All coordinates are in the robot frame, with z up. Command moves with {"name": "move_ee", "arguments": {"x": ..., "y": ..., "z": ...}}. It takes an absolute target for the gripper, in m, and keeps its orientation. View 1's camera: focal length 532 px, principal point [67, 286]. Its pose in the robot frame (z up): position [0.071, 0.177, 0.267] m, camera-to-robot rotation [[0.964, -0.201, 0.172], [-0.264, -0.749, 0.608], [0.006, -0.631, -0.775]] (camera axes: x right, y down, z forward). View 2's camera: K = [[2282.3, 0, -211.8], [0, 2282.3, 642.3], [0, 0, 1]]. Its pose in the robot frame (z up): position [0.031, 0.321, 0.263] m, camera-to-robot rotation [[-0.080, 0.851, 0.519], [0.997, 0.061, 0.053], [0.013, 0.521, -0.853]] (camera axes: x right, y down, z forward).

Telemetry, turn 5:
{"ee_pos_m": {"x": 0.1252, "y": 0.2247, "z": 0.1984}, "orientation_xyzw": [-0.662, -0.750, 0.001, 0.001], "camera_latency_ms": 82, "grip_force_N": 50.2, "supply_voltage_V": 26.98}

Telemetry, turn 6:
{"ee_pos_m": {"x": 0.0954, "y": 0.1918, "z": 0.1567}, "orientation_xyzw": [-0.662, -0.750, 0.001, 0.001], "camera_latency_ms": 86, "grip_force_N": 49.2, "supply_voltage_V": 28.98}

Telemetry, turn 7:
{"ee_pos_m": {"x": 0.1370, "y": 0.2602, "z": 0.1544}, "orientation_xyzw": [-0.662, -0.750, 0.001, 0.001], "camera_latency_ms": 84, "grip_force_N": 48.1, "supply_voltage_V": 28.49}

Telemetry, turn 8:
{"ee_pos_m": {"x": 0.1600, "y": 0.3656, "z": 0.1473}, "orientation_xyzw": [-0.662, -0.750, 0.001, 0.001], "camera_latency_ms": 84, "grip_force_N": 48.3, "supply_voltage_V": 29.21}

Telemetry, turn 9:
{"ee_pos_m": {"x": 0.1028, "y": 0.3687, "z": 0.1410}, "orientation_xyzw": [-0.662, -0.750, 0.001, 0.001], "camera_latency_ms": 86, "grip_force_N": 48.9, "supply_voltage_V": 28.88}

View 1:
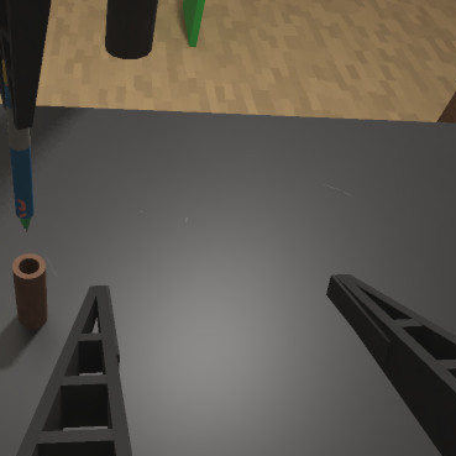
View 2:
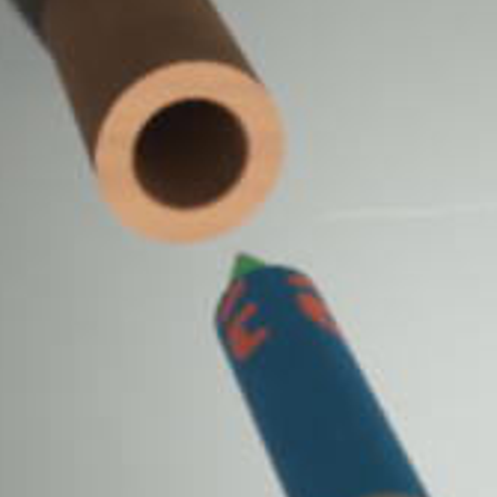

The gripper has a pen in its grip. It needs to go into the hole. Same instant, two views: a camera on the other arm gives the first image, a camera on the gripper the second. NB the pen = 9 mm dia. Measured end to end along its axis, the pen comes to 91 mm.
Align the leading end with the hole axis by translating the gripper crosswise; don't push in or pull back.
{"name": "move_ee", "arguments": {"x": 0.1028, "y": 0.3686, "z": 0.1410}}
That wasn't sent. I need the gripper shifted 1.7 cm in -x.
{"name": "move_ee", "arguments": {"x": 0.0858, "y": 0.3687, "z": 0.1410}}
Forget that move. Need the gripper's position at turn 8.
{"x": 0.1600, "y": 0.3656, "z": 0.1473}
